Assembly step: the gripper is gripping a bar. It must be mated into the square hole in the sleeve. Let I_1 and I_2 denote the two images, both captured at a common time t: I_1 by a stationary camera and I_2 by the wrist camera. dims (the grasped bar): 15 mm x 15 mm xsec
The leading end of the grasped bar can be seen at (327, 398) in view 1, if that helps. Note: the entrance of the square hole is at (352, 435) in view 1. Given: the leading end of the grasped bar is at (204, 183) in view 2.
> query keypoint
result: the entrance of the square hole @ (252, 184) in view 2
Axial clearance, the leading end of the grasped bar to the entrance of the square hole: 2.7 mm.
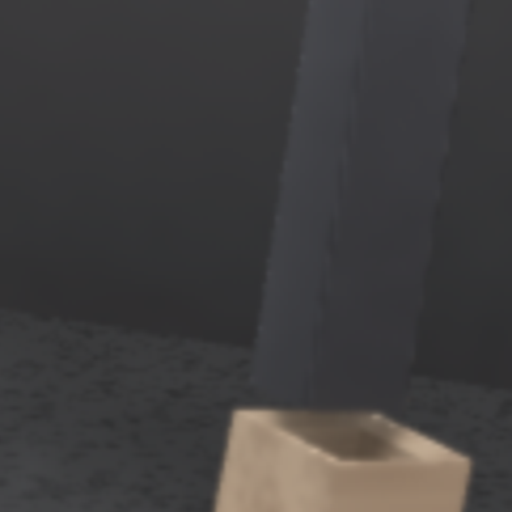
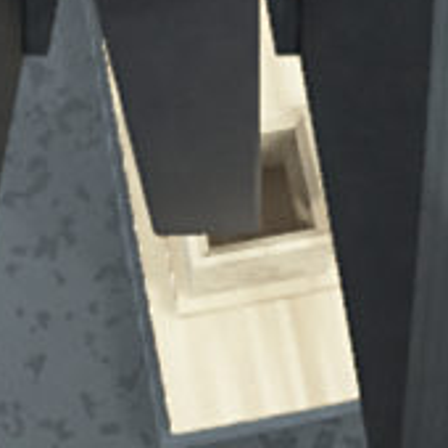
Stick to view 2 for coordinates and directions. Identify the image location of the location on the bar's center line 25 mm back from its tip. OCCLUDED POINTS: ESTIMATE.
(198, 129)
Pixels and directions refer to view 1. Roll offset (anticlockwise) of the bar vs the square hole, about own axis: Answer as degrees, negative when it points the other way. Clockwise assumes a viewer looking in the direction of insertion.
-9
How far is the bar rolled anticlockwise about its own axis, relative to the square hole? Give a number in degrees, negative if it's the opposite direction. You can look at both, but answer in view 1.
-9
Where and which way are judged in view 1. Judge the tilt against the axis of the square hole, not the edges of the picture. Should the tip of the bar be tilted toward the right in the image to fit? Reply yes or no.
no
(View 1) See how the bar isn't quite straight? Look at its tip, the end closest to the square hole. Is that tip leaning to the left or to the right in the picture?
Right
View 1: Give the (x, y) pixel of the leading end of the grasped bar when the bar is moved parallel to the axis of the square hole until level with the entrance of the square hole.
(323, 418)
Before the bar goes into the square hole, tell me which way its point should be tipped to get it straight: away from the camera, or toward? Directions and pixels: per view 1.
Away
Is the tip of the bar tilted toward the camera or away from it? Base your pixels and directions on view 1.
toward
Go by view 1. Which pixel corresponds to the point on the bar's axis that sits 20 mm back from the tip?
(352, 241)
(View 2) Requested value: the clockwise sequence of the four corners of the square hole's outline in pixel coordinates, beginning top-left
(188, 143), (295, 124), (317, 225), (208, 246)
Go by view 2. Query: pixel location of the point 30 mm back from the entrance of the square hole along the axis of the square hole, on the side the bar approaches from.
(266, 117)
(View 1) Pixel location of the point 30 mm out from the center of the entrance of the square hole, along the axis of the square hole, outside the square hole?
(399, 199)
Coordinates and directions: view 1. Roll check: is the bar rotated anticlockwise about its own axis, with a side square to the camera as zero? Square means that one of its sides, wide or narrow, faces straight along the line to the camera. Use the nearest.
yes
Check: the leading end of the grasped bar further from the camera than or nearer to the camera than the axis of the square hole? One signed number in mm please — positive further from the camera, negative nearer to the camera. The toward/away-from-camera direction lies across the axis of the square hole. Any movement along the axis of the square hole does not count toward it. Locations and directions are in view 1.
5.6
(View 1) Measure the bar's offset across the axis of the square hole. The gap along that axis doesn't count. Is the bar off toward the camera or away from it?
away
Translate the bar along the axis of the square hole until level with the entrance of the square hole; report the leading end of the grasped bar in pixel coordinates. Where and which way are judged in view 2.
(204, 188)
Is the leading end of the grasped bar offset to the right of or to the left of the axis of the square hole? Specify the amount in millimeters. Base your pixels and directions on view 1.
4.0 mm left
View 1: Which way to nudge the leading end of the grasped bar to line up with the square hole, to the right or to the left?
right
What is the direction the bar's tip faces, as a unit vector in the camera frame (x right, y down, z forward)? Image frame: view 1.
[-0.16, 0.98, 0.11]
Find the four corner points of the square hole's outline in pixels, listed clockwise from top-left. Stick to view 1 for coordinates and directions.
(265, 416), (362, 415), (440, 454), (342, 457)
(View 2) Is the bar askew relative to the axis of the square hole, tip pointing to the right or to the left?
right
